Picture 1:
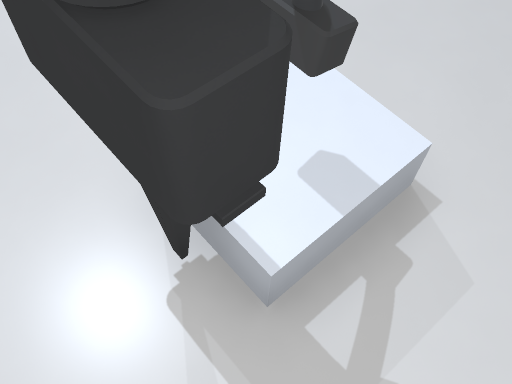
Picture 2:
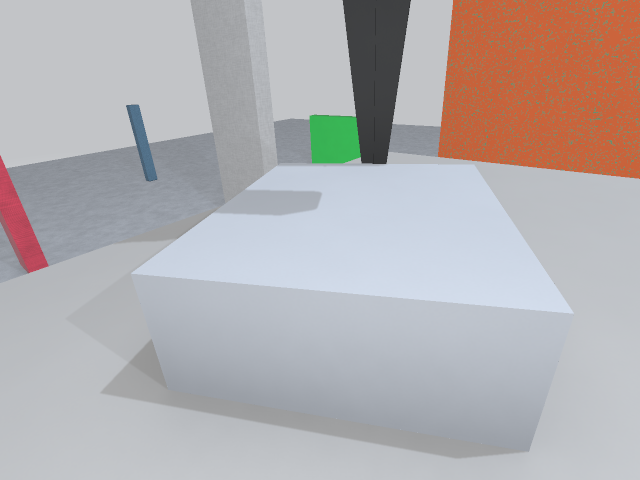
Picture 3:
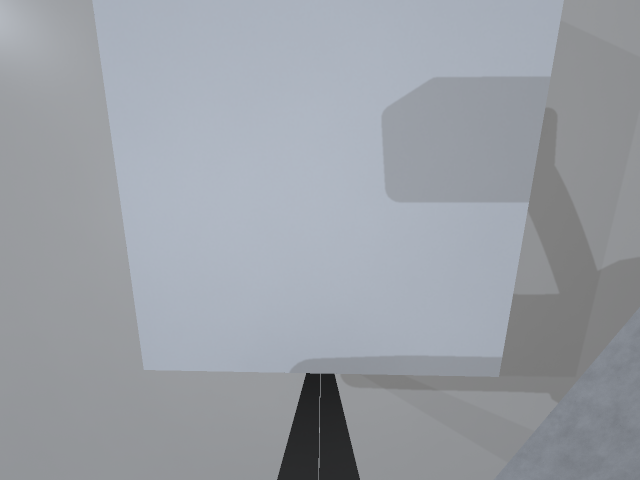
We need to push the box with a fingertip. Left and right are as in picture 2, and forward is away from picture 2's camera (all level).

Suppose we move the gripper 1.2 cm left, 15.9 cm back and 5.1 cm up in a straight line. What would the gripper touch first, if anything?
The box
